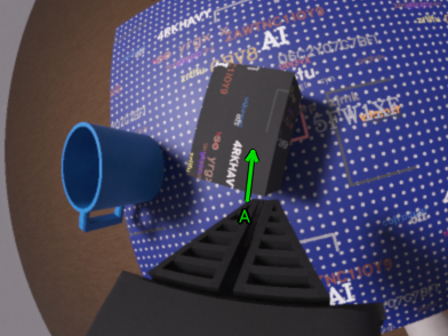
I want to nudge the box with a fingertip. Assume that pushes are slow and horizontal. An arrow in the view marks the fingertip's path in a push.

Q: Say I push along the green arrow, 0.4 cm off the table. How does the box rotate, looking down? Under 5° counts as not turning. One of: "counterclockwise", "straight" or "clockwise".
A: straight
